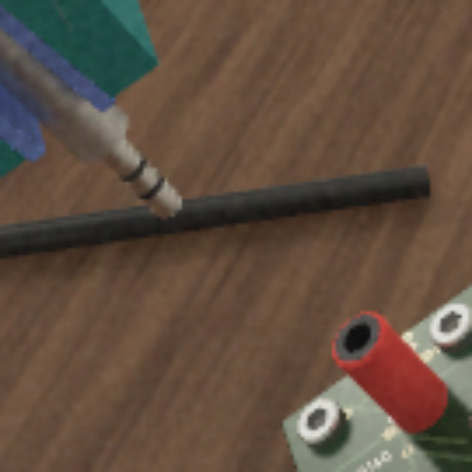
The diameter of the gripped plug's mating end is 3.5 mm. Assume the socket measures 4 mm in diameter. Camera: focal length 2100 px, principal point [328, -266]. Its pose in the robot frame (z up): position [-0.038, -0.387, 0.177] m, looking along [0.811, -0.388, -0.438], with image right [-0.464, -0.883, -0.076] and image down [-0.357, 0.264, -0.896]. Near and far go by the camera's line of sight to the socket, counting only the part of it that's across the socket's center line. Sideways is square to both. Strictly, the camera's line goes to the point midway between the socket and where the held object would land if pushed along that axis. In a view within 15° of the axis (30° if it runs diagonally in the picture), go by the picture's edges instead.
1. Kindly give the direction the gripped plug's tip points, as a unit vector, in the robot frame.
[-0.11, -0.48, -0.87]

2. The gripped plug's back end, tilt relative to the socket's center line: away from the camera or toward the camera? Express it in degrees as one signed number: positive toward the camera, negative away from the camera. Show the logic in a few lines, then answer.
Tip at [172, 208]
30 mm back along its center line: [15, 49]
If it were straight, that would be at [15, 49]
The difference has a component of 0.0 px toward the camera
At about 4.45 px/mm, that's 0.0 / 4.45 = 0.0 mm
Its back end leans asin(0.0 / 30) = 0° that way
So: 0

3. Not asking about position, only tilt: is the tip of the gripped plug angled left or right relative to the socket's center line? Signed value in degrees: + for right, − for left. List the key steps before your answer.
Tip at [172, 208]
30 mm back along its center line: [15, 49]
If it were straight, that would be at [15, 49]
The difference has a component of 0.0 px left
At about 9.29 px/mm, that's 0.0 / 9.29 = 0.0 mm
Its back end leans asin(0.0 / 30) = 0° that way
So: 0

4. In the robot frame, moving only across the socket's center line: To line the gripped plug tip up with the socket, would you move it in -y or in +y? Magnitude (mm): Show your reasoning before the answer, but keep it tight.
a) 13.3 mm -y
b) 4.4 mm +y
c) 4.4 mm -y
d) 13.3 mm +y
Move right ≈ 4.9 mm, along [0.08, -0.88, 0.47]
Move away from the camera ≈ -5.2 mm, along [0.99, 0.02, -0.14]
y: 4.9 × -0.88 + -5.2 × 0.02 = -4.4 mm
So: c

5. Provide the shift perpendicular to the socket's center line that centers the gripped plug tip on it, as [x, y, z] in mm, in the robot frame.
[-4.8, -4.4, 3.0]

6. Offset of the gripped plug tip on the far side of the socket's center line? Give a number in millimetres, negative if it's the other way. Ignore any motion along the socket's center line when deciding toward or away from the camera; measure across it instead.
5.2

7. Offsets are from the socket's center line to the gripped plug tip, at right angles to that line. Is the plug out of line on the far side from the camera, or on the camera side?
On the far side from the camera, 5.2 mm.
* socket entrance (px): [357, 338]
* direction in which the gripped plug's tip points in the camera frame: [0.54, 0.69, 0.48]
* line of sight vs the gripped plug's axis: 55°
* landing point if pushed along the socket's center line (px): [309, 347]
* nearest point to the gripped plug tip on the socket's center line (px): [221, 196]
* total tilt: 0°
